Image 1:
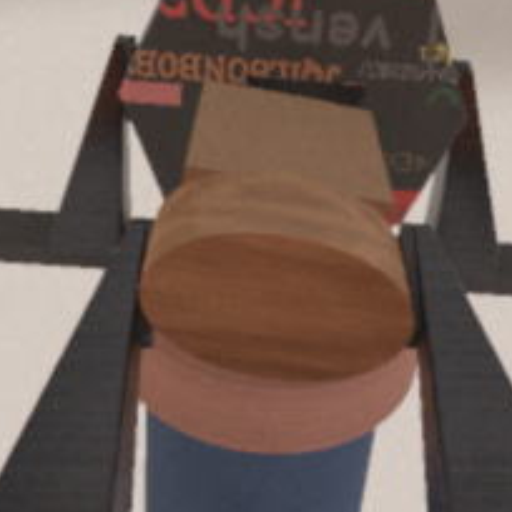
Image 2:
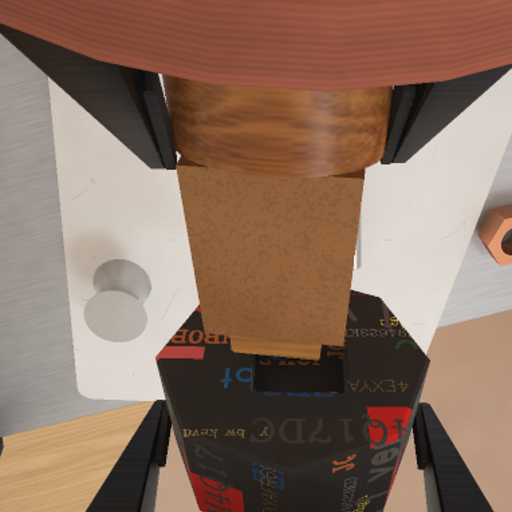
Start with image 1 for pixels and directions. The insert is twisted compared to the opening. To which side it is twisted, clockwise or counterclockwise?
Clockwise
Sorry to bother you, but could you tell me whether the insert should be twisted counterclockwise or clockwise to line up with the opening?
Counterclockwise
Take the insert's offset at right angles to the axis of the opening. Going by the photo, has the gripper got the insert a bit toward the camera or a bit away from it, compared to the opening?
A bit toward the camera, 2.1 mm.
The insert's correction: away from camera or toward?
Away from the camera.
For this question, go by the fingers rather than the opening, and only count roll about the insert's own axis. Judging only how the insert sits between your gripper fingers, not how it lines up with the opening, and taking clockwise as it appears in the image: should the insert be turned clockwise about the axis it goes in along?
No
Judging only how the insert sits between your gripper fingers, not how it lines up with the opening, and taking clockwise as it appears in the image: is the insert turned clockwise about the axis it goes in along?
Yes
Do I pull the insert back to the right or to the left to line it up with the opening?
right
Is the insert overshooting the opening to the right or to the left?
left
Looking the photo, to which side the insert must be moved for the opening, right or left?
Right
